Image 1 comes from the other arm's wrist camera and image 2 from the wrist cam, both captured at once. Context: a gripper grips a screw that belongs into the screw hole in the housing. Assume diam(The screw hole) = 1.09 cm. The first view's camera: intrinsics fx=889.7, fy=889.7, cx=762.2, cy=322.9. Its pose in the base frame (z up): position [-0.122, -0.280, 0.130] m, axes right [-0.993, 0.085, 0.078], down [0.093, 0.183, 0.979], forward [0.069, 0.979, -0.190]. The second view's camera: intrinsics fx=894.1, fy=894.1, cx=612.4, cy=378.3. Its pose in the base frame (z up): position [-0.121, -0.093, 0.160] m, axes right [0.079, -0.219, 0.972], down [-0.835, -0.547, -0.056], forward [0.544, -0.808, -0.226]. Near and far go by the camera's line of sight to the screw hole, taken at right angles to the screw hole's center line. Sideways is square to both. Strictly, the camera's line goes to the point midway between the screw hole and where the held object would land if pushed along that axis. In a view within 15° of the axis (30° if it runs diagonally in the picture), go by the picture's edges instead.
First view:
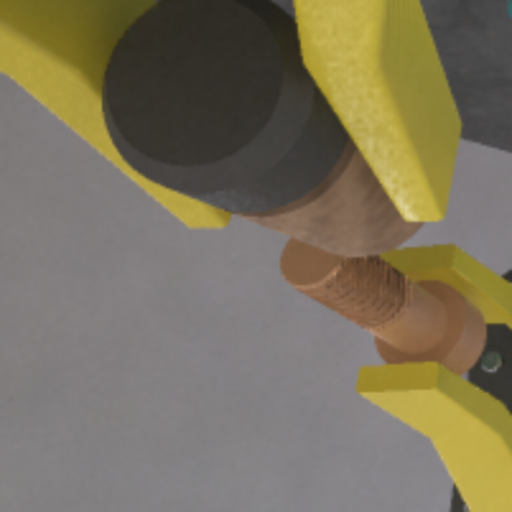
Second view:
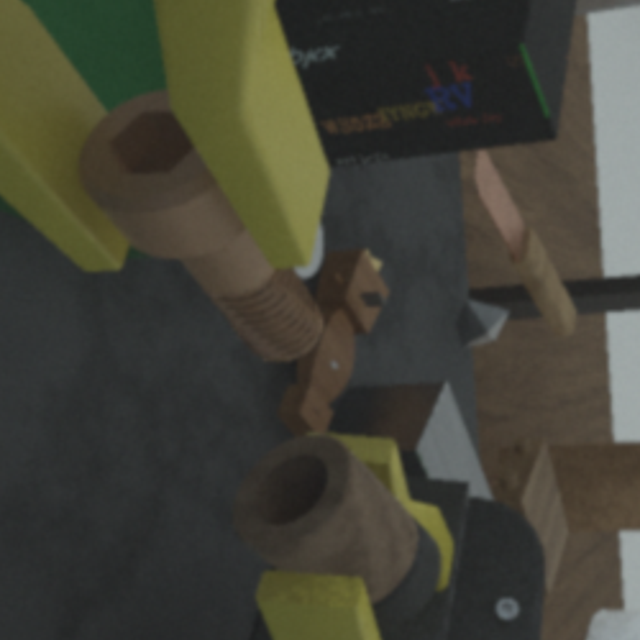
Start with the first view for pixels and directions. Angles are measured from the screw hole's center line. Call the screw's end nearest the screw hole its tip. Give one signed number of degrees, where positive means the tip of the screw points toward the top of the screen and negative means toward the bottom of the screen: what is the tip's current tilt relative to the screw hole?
9

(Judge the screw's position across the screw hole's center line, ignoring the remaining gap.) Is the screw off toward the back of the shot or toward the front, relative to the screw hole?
Toward the back

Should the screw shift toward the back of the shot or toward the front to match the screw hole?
Toward the front

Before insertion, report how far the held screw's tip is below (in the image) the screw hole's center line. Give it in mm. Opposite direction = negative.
11

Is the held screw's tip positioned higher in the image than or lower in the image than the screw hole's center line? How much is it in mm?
11 mm lower

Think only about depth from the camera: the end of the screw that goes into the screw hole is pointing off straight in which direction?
Away from the camera

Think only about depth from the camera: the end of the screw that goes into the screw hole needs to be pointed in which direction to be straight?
Toward the camera
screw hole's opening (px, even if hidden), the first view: (363, 180)
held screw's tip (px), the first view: (311, 253)
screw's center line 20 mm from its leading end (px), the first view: (397, 310)
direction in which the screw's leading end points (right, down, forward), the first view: [-0.19, -0.36, -0.92]
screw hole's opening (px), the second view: (290, 489)
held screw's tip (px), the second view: (285, 329)
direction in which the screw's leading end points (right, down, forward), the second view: [0.04, 0.47, 0.88]
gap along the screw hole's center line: 15 mm
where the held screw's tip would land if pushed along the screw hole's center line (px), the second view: (346, 398)
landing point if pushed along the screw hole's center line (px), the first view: (240, 226)
